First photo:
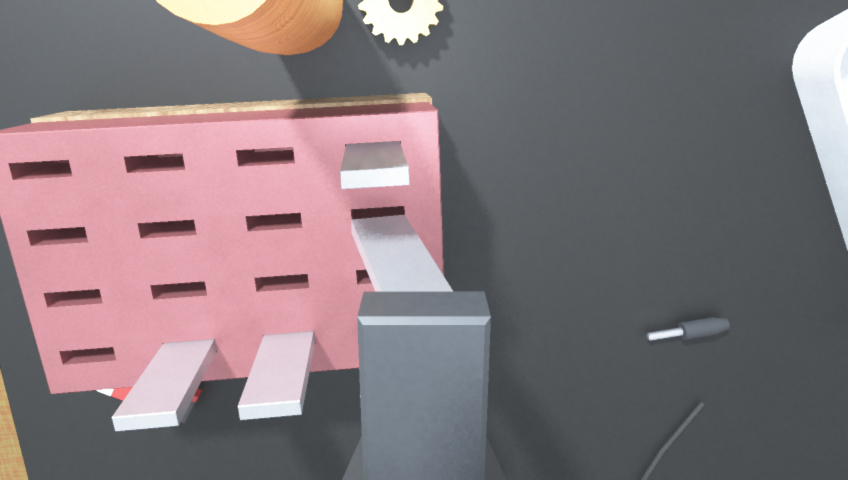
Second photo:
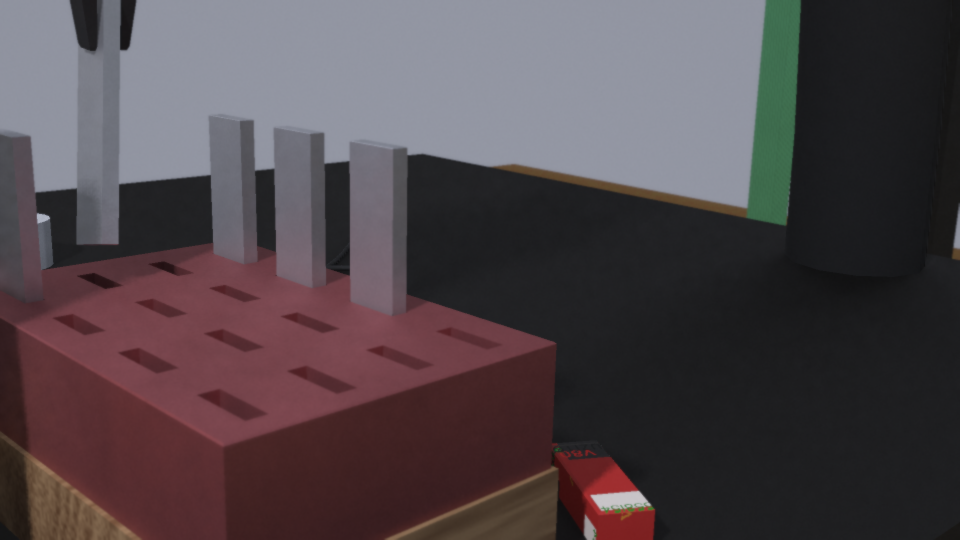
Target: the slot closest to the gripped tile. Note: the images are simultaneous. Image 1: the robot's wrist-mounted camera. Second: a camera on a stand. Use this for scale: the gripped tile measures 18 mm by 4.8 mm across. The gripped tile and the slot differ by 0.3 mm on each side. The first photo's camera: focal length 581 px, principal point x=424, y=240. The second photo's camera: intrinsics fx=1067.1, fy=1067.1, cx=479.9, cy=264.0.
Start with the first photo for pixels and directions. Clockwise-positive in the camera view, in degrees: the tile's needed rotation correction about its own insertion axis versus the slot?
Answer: -2°

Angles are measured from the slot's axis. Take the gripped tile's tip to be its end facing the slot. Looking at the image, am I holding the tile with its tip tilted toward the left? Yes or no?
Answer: Yes

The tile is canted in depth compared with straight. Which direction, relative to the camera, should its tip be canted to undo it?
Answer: Away from the camera

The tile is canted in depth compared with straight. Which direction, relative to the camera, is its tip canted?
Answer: Toward the camera

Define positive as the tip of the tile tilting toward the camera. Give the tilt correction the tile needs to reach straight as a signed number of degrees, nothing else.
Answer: -9
